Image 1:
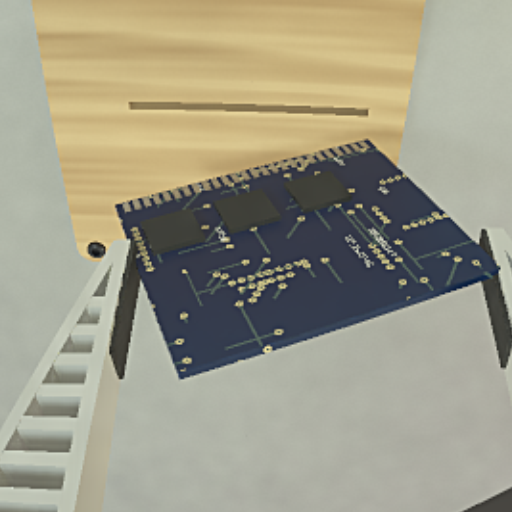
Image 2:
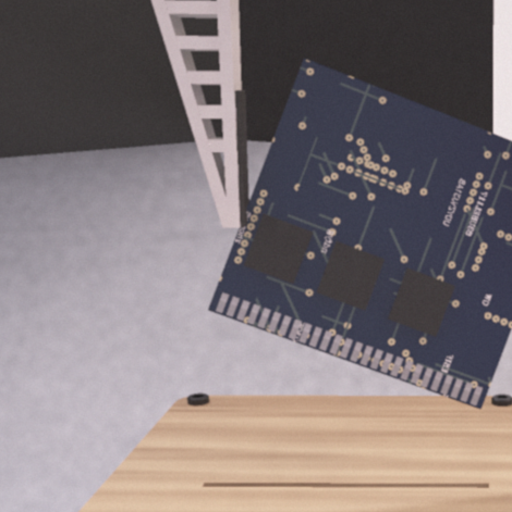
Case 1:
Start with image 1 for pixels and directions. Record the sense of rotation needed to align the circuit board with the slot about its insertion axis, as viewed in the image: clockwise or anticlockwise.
clockwise
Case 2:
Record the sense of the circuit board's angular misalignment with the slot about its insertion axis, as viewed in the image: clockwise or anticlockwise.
anticlockwise
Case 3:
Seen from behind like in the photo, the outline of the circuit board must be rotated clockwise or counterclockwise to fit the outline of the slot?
clockwise
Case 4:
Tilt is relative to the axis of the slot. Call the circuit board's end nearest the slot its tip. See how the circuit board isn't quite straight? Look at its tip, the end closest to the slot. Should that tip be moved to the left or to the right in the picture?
Right
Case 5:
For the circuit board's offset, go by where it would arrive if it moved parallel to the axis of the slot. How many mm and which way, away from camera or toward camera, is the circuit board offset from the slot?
2 mm toward the camera.
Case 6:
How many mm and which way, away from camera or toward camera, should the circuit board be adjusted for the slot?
2 mm away from the camera.
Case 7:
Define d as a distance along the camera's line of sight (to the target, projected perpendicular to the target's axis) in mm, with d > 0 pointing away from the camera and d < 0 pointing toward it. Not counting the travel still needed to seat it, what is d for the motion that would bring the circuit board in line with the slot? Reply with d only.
2
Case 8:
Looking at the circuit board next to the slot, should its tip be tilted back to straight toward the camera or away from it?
Its tip should be tilted back toward the camera.
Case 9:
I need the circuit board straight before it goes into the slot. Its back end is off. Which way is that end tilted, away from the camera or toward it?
Toward the camera.
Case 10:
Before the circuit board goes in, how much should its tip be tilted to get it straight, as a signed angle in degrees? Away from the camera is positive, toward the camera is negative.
-13.6°
